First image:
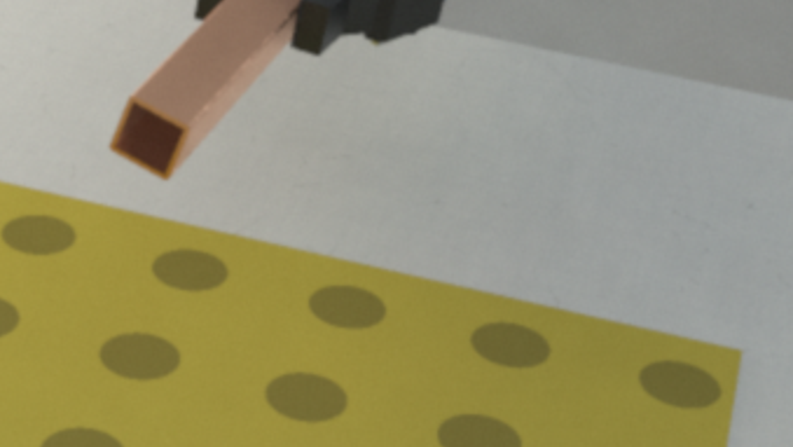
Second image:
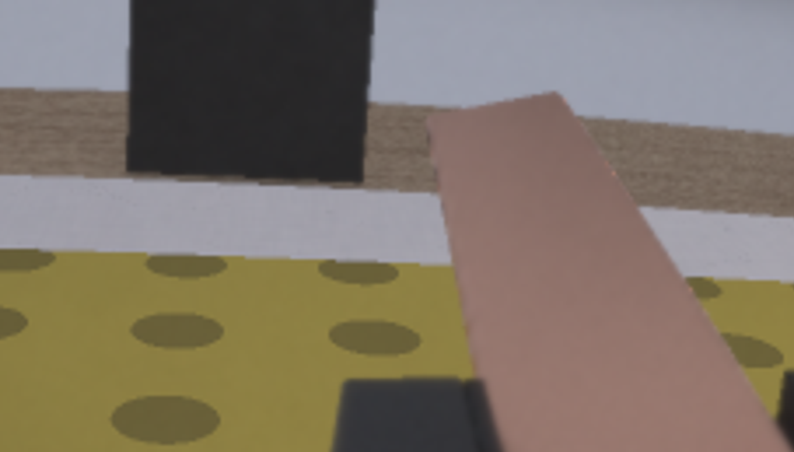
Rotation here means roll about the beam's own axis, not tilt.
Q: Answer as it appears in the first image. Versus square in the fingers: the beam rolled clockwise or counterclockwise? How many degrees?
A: Clockwise, 11°

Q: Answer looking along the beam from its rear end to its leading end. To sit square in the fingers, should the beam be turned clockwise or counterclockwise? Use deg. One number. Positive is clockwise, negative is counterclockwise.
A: 11

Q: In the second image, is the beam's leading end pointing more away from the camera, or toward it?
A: Away

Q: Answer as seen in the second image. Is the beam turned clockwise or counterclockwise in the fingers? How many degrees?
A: Counterclockwise, 11°
